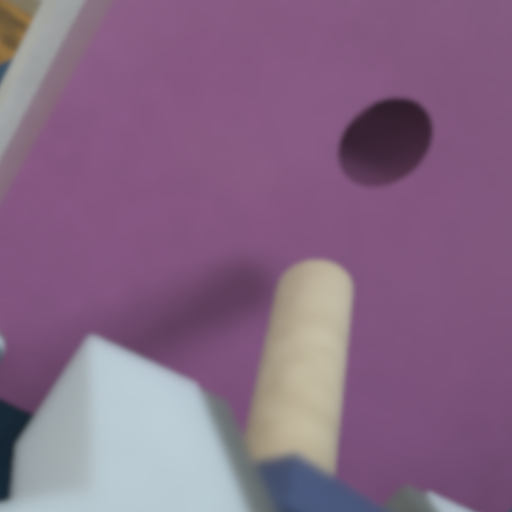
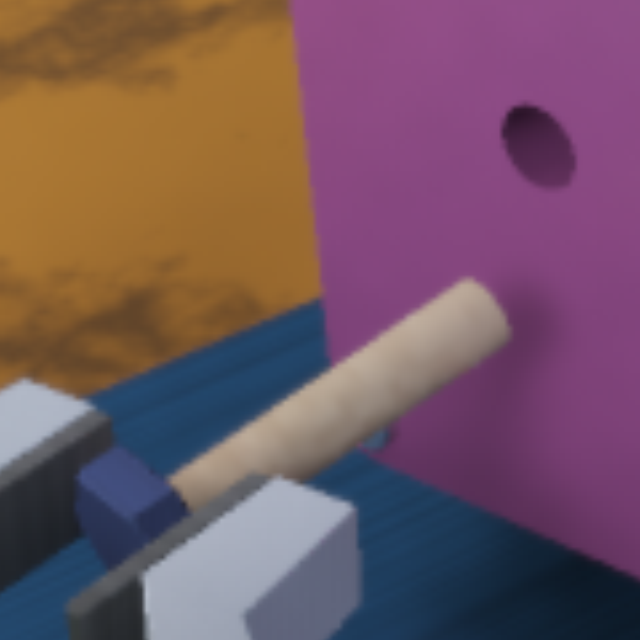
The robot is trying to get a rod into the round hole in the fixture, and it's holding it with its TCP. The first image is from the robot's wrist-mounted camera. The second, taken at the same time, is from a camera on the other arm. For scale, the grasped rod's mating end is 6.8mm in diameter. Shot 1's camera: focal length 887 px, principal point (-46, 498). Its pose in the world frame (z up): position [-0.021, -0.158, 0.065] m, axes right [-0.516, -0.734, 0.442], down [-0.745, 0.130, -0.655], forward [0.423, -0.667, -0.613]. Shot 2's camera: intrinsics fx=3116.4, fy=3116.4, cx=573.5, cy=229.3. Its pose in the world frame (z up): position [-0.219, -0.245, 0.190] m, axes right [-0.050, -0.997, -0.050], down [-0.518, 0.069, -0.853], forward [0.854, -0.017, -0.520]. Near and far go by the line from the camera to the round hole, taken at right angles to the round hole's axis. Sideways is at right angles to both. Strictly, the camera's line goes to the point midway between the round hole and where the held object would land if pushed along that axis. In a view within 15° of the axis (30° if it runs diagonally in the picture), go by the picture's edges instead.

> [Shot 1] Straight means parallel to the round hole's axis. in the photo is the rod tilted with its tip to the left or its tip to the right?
right

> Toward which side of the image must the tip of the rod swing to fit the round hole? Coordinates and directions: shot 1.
Left

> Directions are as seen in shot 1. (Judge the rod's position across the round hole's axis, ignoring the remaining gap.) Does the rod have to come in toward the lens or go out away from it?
in

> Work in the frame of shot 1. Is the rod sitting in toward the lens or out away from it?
out

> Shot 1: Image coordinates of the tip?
(313, 292)

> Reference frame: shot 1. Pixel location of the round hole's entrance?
(384, 143)

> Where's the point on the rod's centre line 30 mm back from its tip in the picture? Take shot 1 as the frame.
(280, 498)

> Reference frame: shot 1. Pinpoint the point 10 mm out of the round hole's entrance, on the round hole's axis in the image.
(416, 183)

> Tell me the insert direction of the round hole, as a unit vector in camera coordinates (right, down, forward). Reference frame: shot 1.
[0.10, -0.64, 0.76]

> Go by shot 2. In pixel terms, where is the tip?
(484, 312)

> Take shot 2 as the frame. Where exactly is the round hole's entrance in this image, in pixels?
(538, 147)

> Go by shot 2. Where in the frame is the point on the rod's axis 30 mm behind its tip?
(212, 498)

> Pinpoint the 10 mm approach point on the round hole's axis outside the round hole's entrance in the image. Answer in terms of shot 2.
(464, 196)

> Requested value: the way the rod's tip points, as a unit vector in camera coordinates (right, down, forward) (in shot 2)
[0.75, -0.51, 0.43]

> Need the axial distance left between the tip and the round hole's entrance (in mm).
9 mm

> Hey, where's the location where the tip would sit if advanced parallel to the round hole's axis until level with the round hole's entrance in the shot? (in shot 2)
(547, 268)

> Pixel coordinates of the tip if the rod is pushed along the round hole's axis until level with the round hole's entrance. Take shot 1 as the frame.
(296, 253)
